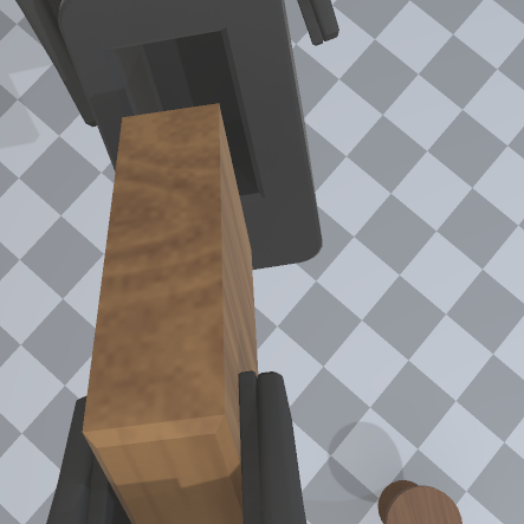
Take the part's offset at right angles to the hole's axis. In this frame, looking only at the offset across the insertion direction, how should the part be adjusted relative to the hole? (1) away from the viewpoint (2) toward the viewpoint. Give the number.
2
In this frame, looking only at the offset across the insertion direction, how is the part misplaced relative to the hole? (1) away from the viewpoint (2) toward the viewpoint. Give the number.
1
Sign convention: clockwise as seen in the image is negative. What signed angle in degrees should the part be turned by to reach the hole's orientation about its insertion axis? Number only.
1.5
